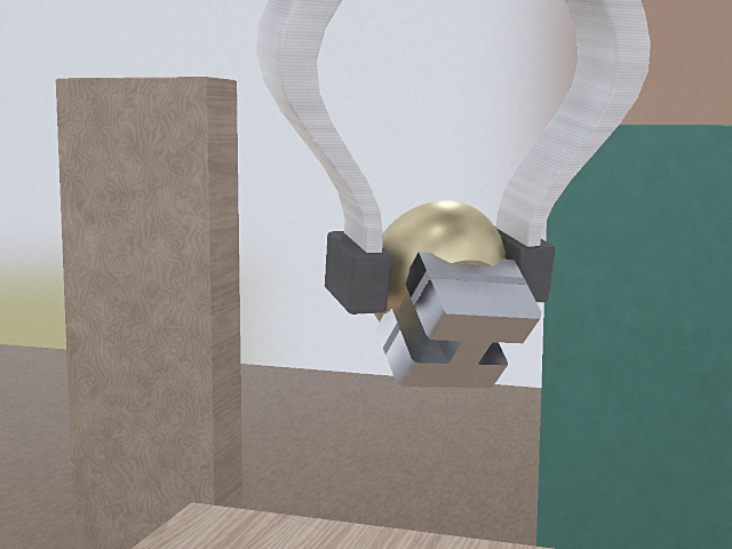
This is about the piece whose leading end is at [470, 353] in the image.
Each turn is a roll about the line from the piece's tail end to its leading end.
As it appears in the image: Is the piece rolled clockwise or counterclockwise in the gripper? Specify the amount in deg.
clockwise, 9 degrees

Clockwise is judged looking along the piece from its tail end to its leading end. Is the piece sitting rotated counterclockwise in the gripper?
yes

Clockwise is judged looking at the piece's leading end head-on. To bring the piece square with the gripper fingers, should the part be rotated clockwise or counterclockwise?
counterclockwise
